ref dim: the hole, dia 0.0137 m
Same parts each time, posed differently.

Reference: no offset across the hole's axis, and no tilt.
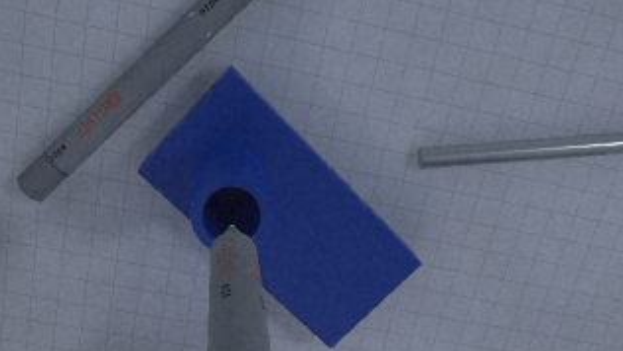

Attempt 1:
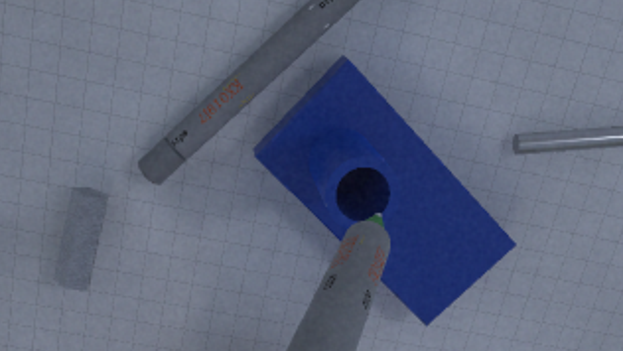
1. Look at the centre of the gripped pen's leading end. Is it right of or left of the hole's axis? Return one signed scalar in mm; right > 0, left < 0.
-1
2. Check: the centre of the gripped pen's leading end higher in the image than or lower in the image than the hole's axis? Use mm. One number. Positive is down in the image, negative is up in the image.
-2
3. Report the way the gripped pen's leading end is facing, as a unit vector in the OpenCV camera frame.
[0.20, -0.44, 0.87]
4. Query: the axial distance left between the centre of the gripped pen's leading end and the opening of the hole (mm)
27

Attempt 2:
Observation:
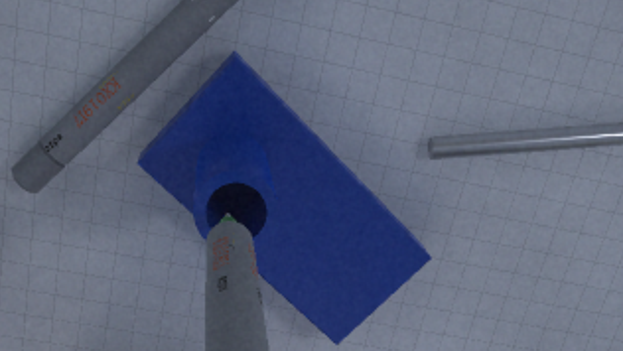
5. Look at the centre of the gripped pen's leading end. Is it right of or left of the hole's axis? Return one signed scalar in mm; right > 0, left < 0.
-2
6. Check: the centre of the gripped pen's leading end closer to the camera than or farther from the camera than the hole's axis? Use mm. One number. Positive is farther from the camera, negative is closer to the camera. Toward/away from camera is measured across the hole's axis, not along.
0
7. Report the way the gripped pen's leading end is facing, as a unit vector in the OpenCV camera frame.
[-0.09, -0.45, 0.89]
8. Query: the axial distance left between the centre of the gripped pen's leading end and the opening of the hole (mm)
1

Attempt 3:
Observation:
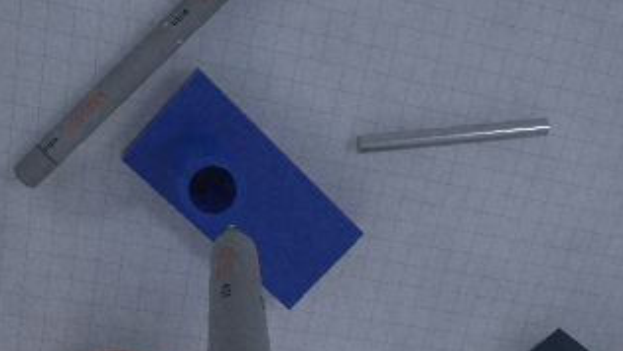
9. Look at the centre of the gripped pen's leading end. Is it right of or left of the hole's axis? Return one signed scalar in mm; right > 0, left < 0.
-1
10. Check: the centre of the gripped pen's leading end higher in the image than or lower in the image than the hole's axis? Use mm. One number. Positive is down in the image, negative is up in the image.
-4
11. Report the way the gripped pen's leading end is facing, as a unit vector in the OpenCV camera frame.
[-0.08, -0.43, 0.90]
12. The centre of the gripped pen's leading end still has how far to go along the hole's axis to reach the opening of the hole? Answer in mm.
Unclear when looking along the axis: roughly 42 to 68 mm. A side view would help.

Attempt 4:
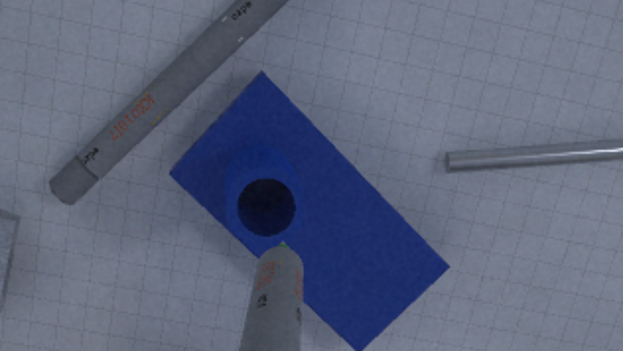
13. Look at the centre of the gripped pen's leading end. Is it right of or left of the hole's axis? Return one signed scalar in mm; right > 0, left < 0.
3
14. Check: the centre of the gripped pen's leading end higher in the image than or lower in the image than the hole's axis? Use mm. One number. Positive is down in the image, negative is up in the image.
6
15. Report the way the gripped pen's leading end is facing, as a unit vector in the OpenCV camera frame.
[0.02, -0.39, 0.92]
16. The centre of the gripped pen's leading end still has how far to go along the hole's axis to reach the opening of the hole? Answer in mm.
Unclear when looking along the axis: roughly 1 to 22 mm. A side view would help.

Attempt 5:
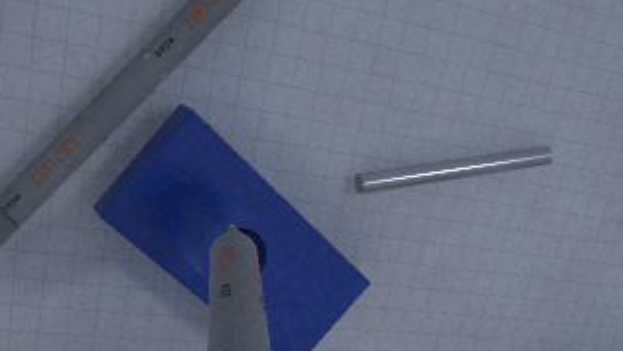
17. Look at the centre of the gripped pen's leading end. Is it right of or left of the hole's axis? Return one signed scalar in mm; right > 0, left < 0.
-4
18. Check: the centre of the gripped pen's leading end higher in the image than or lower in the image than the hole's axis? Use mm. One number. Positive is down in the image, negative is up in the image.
-9
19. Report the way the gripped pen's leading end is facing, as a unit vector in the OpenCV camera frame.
[-0.08, -0.43, 0.90]
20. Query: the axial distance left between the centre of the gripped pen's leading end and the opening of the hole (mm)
7
